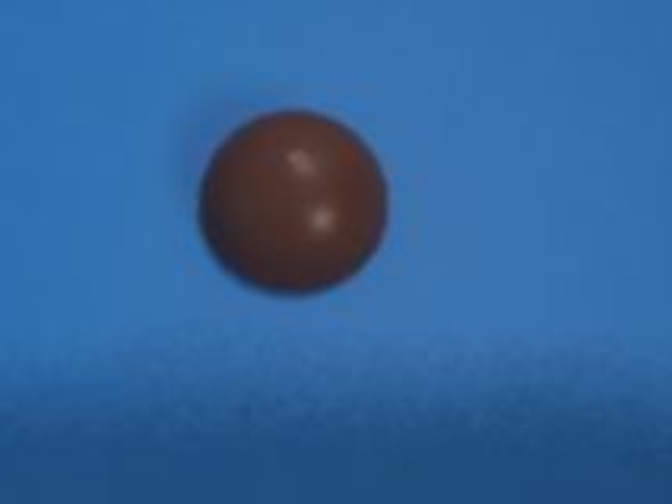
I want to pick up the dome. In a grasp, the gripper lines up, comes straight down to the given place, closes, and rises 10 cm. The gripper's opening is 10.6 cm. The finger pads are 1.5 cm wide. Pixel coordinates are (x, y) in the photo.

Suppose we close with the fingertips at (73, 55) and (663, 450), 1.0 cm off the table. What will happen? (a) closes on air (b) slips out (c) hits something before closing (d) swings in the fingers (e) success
b
